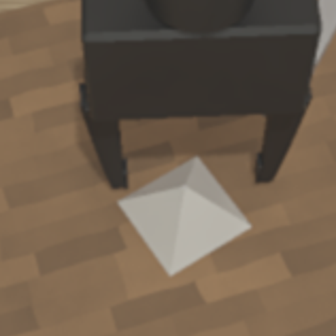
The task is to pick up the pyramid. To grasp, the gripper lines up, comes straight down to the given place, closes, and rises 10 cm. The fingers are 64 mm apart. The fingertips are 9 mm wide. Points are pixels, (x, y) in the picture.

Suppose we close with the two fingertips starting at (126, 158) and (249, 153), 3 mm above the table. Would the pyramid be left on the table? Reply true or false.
true
